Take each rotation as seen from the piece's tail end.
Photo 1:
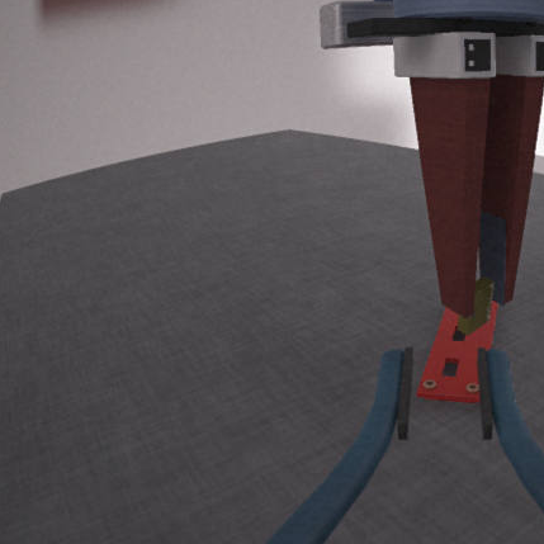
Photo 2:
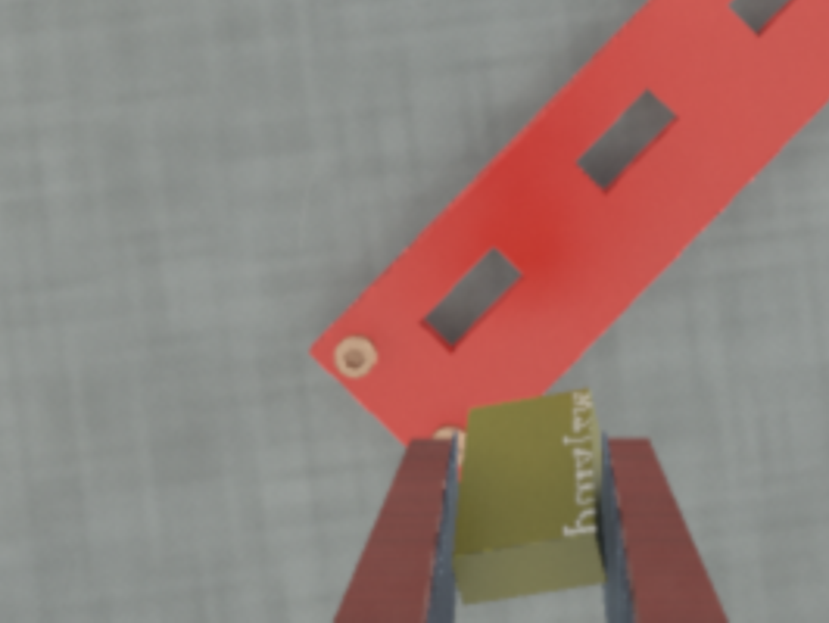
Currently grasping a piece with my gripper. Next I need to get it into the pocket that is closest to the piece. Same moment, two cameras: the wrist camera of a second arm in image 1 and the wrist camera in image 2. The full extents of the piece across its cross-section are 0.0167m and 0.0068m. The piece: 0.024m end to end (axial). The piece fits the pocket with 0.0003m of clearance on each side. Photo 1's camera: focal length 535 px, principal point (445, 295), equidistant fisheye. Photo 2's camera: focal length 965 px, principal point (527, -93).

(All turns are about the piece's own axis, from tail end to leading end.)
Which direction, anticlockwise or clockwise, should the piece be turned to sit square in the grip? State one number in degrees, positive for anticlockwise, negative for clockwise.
-13
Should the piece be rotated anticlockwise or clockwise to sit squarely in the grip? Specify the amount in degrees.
Clockwise, 13 degrees
